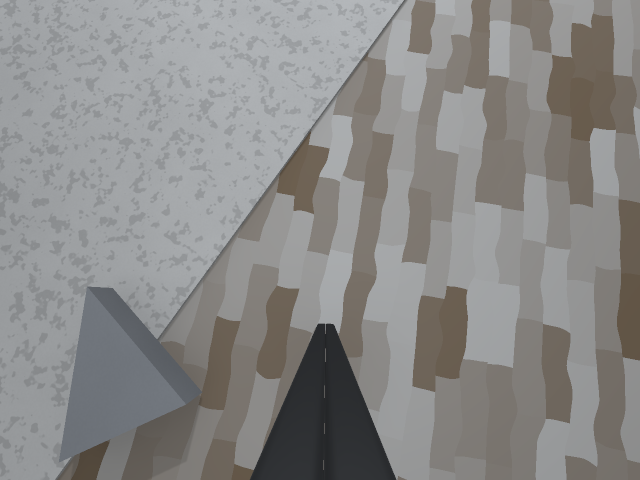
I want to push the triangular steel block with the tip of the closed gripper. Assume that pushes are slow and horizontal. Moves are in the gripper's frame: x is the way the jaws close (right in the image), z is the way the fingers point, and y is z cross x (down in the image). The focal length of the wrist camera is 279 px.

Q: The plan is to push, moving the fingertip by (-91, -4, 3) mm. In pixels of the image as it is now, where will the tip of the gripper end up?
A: (106, 312)

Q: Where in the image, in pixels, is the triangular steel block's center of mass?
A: (123, 375)

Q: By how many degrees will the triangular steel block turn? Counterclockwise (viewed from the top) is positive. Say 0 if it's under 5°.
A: 28
